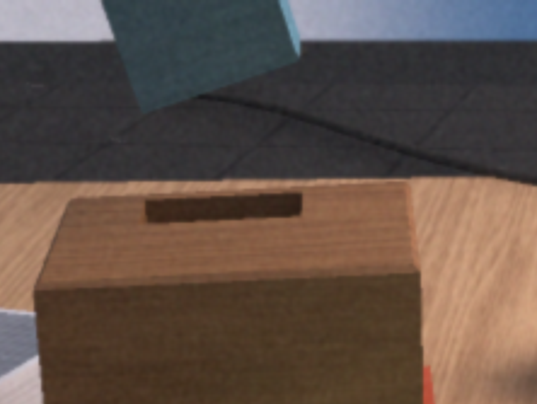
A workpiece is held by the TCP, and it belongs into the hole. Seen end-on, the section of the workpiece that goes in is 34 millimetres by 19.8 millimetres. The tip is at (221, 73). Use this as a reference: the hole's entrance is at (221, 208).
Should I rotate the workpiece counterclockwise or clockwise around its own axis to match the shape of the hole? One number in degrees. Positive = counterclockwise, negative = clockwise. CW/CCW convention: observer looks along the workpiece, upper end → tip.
0

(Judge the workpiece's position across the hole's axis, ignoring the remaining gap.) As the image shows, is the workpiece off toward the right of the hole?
Yes

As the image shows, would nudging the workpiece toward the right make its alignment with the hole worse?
Yes

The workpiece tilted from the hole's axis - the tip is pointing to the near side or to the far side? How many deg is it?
4° to the far side

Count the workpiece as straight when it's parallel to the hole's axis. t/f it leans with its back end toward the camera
true

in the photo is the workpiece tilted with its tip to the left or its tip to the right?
right

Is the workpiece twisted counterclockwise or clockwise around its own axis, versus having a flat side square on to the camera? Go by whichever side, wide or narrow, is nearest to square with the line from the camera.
Clockwise

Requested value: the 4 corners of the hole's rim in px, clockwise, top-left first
(144, 199), (302, 191), (301, 216), (137, 224)

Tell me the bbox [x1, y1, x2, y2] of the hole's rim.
[137, 191, 302, 224]

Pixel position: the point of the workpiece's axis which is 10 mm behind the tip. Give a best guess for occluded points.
(205, 28)

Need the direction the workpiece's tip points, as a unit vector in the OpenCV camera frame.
[0.35, 0.83, 0.43]

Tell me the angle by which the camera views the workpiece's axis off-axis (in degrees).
75

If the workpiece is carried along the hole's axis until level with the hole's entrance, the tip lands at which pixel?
(229, 206)

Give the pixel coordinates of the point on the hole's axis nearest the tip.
(213, 75)
